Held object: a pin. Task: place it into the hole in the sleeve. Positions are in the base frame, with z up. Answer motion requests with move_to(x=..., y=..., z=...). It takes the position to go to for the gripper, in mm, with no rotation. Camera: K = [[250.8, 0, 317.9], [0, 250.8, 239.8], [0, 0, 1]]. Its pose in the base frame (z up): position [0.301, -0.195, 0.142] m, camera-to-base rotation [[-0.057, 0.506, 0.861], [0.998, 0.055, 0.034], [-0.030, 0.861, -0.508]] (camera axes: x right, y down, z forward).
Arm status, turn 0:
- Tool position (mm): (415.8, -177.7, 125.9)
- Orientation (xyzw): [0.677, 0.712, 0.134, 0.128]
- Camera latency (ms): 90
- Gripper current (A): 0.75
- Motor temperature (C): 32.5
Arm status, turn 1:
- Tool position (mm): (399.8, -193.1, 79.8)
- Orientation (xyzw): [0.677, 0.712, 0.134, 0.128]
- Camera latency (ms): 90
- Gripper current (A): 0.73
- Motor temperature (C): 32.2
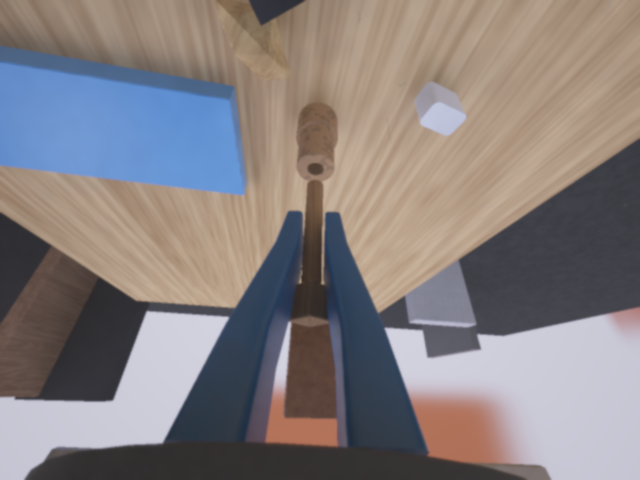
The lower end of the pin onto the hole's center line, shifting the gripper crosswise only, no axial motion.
move_to(x=398.3, y=-193.4, z=79.8)
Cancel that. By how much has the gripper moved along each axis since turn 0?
(-16.0, -15.4, -46.1)
